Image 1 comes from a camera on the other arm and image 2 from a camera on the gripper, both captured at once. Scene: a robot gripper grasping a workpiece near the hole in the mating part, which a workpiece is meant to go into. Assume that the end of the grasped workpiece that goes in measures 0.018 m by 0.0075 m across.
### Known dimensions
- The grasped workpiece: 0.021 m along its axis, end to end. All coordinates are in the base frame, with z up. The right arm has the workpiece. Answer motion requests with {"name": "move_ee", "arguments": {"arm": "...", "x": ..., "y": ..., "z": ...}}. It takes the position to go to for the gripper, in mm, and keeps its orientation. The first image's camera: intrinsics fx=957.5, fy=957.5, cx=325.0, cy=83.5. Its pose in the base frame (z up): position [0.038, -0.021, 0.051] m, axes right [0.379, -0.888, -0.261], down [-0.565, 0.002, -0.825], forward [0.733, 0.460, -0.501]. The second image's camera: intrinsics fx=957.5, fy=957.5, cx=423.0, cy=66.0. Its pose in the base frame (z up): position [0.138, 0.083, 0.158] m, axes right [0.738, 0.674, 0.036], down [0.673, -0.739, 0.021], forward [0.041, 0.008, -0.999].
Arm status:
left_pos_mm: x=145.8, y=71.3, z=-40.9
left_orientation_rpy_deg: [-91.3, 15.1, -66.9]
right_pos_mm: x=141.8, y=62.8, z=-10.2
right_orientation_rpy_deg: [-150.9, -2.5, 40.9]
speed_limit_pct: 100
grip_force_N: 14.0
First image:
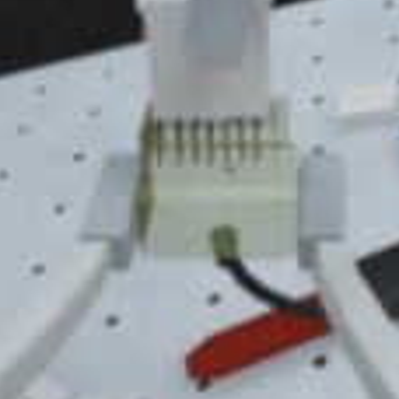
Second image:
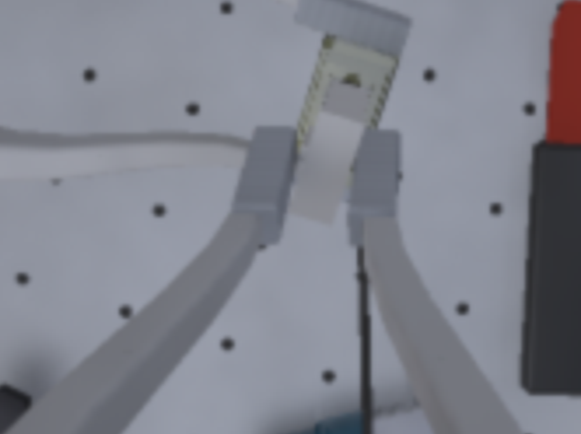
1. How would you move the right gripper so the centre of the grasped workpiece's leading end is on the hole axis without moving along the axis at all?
{"name": "move_ee", "arguments": {"arm": "right", "x": 141.9, "y": 62.5, "z": -10.3}}
